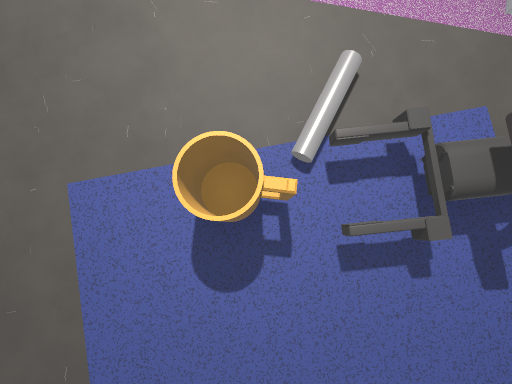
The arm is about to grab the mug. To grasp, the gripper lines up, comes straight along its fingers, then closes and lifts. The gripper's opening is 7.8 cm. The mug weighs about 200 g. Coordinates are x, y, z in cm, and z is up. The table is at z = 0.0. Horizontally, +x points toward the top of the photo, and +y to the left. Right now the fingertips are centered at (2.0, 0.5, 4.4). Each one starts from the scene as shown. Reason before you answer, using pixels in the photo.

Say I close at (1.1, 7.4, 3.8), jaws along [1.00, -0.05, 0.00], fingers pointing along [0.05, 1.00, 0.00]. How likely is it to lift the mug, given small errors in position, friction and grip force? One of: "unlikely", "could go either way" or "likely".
Open fingertips: (263, 233) and (267, 153)
Their height above the table: 3.8 cm
Way in: clear.
The fingers overlap it by 2.4 cm from their tips.
Width at the pads: 1.2 cm
Once gripped, the pads press on it head-on.
Weight: about 200 g
Center of mass: (232, 185)
The pads can hold that.
Answer: likely

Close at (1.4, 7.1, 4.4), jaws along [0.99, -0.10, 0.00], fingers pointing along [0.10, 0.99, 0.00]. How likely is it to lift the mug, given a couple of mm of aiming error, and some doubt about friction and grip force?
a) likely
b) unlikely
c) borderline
Open fingertips: (264, 230) and (272, 148)
Their height above the table: 4.4 cm
Way in: clear.
The fingers overlap it by 2.1 cm from their tips.
Width at the pads: 1.1 cm
Once gripped, the pads press on it head-on.
Weight: about 200 g
Center of mass: (232, 185)
The pads can hold that.
Answer: a

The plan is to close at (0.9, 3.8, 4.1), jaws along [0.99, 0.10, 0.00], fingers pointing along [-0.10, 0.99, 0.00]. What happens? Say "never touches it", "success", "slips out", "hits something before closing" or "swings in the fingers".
Open fingertips: (298, 154) and (308, 235)
Their height above the table: 4.1 cm
Way in: clear.
Between the pads: nothing. They close 1.1 cm short of it.
Answer: never touches it

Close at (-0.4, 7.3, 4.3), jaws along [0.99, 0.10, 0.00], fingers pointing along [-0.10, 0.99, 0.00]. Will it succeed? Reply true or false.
Open fingertips: (262, 167) and (271, 249)
Their height above the table: 4.3 cm
Way in: clear.
The fingers overlap it by 2.5 cm from their tips.
Width at the pads: 1.4 cm
Once gripped, the pads press on it head-on.
Weight: about 200 g
Center of mass: (232, 185)
The pads can hold that.
Answer: true

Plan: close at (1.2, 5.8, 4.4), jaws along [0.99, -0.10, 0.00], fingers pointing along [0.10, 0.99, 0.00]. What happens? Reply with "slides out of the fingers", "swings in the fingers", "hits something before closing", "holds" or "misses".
Open fingertips: (278, 232) and (286, 151)
Their height above the table: 4.4 cm
Way in: clear.
The fingers overlap it by 0.8 cm from their tips.
Width at the pads: 1.1 cm
Once gripped, the pads press on it head-on.
Weight: about 200 g
Center of mass: (232, 185)
The pads can hold that.
Answer: holds
